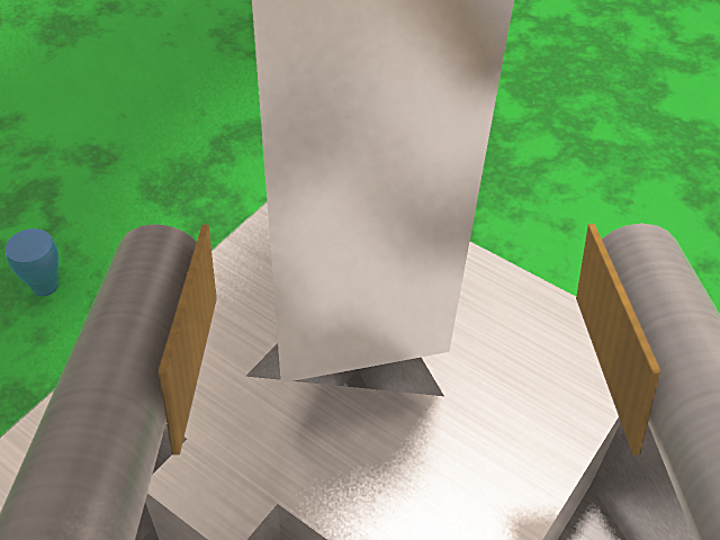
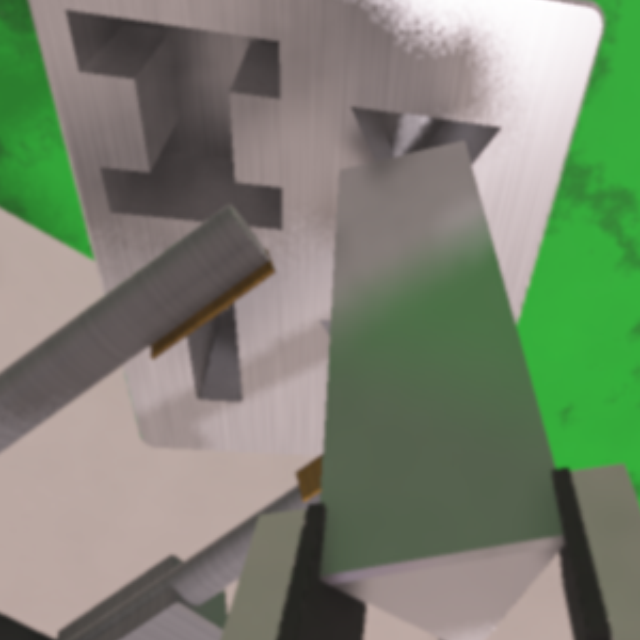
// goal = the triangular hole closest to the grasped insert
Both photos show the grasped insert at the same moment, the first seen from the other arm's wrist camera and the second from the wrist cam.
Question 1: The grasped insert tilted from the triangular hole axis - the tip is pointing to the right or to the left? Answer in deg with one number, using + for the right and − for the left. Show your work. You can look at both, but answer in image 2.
Tip at (409, 189)
50 mm back along its center line: (420, 291)
If it were straight, that would be at (421, 290)
The difference has a component of 1.2 px to the left
At about 4.58 px/mm, that's 1.2 / 4.58 = 0.3 mm
Its back end leans asin(0.3 / 50) = 0° that way
Answer: 0
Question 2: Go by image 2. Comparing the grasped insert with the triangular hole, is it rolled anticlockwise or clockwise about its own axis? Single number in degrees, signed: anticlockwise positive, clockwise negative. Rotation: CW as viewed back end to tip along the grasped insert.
20
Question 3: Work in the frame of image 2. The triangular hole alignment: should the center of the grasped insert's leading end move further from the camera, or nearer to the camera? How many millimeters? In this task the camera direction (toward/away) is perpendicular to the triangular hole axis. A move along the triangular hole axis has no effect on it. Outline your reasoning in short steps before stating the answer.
Image 2: tip at (409, 189), triangular hole at (421, 162)
Image 1: tip at (354, 330), triangular hole at (350, 339)
Let g be the gap along the axis, d the offset away from image 2's camera, and s the offset to the right in image 2
s ≈ -4.6 mm
In image 2 it looks 5.9 mm out along the axis: 0.37 g + 0.93 d + 0.03 s = 5.9
In image 1 it looks 1.8 mm out along the axis: 0.59 g - 0.27 d + 0.76 s = 1.8
Solving: g = 10.1 mm, d = 2.5 mm
Answer: nearer, 2.5 mm
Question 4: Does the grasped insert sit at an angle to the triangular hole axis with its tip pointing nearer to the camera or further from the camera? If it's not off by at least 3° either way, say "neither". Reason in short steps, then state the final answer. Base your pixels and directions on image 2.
Tip at (409, 189)
50 mm back along its center line: (420, 291)
If it were straight, that would be at (421, 290)
The difference has a component of 1.5 px further from the camera
At about 4.03 px/mm, that's 1.5 / 4.03 = 0.4 mm
Its back end leans asin(0.4 / 50) = 0° that way
Answer: neither
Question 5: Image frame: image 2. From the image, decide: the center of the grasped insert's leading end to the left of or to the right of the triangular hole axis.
left
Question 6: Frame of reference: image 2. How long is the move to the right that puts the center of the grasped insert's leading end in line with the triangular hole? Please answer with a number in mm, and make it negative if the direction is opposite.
4.6
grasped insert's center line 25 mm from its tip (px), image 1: (358, 248)
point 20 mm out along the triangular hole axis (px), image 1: (352, 279)
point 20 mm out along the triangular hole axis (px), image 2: (427, 194)
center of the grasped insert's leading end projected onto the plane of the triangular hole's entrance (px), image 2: (407, 174)
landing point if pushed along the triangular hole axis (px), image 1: (353, 359)
